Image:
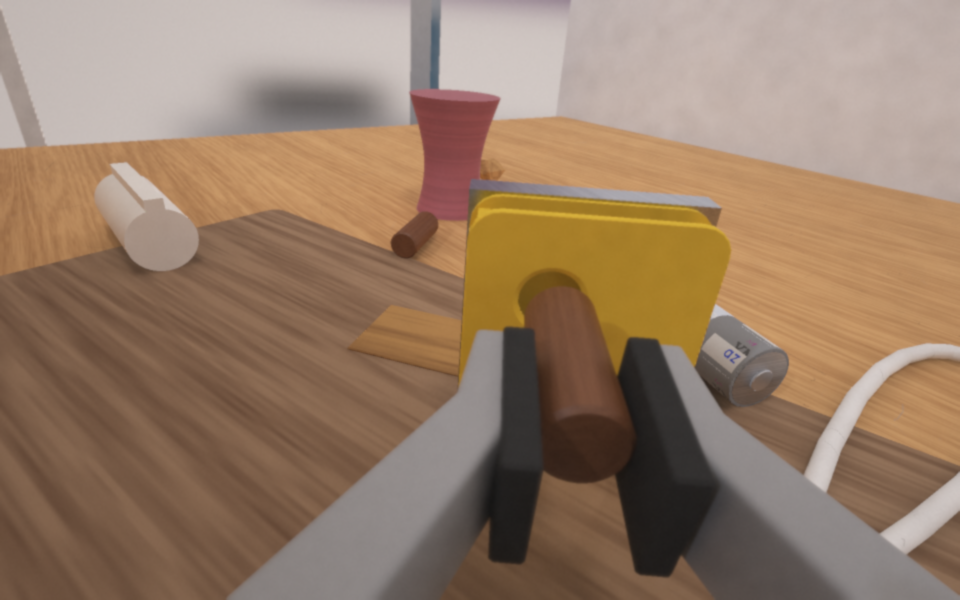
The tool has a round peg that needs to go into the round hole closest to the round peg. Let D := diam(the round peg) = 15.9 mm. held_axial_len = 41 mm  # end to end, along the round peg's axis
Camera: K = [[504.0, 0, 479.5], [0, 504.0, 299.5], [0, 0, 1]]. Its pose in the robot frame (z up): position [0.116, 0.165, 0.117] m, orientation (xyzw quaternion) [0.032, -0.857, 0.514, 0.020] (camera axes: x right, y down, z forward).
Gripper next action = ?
Move the round peg 1 mm left and 4 mm to the far side. Then push it straight in.
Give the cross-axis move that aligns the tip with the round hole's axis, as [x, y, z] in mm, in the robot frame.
[0.2, 0.0, -4.0]
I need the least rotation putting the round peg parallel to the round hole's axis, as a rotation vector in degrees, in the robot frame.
[0, 0, 1]
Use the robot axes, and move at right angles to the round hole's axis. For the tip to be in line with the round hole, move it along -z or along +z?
-z
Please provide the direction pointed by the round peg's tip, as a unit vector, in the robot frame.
[-0.01, -1.00, -0.01]
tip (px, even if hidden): (559, 316)
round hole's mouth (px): (550, 302)
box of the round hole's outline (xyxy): [518, 273, 583, 329]
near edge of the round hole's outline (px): (544, 273)
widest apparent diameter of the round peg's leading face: 64 px
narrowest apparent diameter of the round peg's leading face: 54 px
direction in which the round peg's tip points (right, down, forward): [0.05, -0.46, 0.89]
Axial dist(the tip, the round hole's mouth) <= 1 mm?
no
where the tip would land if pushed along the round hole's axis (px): (553, 288)
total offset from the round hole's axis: 4 mm
